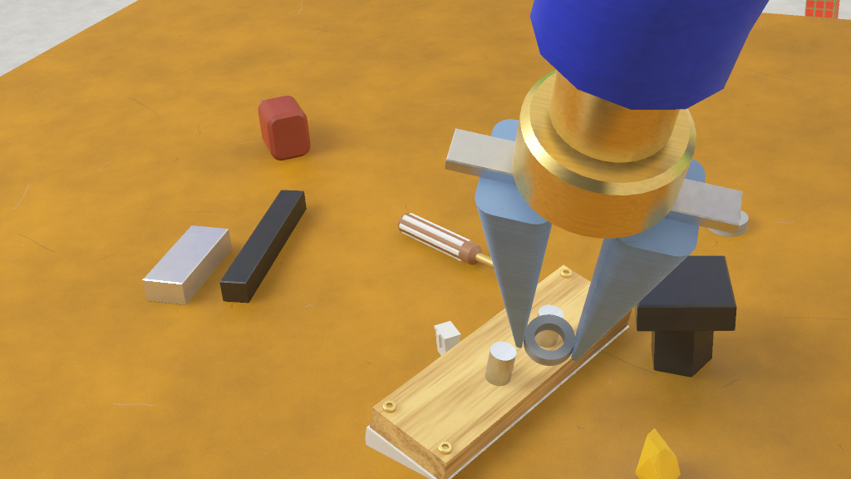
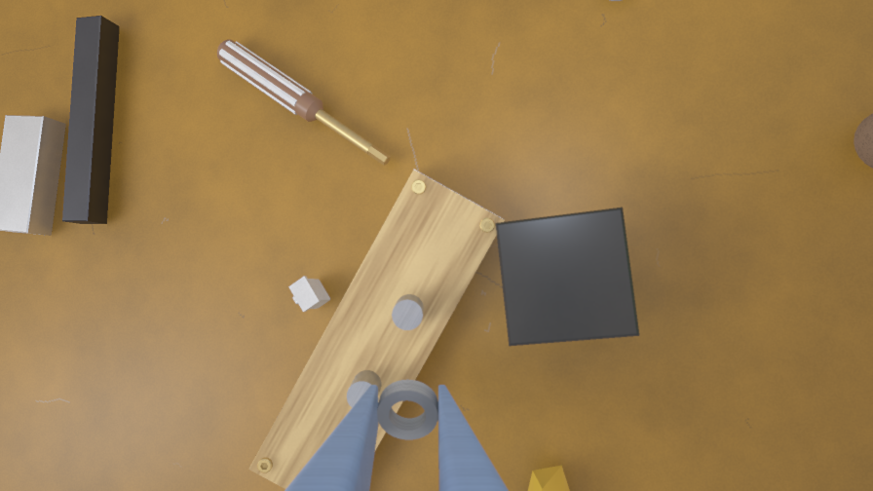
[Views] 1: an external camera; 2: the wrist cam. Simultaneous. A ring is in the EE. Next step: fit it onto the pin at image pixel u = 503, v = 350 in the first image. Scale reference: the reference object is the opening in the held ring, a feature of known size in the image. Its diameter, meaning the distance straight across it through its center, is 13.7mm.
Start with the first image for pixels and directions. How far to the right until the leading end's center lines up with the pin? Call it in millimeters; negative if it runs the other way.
-19.3
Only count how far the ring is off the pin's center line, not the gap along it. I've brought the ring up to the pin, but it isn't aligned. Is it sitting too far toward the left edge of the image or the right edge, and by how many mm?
The right edge, 19.3 mm
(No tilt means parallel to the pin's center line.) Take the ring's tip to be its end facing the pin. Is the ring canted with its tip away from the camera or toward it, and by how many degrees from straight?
Tip away from the camera, 20.3°
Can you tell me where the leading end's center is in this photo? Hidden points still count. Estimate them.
(548, 343)
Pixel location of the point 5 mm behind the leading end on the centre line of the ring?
(549, 338)
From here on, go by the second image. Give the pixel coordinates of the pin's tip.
(361, 396)
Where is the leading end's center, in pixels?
(408, 403)
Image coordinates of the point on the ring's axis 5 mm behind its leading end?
(407, 412)
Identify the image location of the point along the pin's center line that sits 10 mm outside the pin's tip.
(358, 404)
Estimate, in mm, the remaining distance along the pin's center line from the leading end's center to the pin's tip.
10.5 mm
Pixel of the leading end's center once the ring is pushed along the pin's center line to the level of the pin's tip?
(410, 395)
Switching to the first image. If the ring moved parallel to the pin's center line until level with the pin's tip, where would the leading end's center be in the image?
(544, 359)
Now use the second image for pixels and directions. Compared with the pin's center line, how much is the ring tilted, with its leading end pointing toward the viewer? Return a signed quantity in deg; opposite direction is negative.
20.0
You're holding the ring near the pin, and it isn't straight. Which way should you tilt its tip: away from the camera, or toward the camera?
away
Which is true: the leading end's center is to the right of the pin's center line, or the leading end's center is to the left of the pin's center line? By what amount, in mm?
right, 18.4 mm
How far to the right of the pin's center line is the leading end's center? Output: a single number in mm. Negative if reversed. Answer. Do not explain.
18.4
